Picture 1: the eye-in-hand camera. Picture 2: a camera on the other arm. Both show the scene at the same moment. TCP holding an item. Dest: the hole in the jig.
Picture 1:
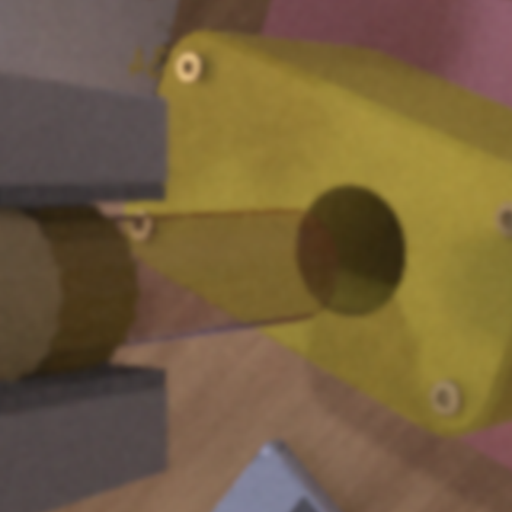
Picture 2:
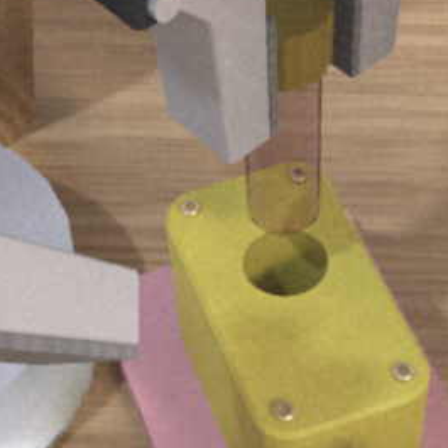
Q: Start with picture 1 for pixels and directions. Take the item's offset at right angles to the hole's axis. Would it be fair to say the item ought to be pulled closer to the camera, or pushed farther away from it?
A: pushed

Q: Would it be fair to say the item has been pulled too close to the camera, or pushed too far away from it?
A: pulled

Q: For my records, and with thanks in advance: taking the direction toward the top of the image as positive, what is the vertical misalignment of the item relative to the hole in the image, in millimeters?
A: -1.1 mm

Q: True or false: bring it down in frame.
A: False
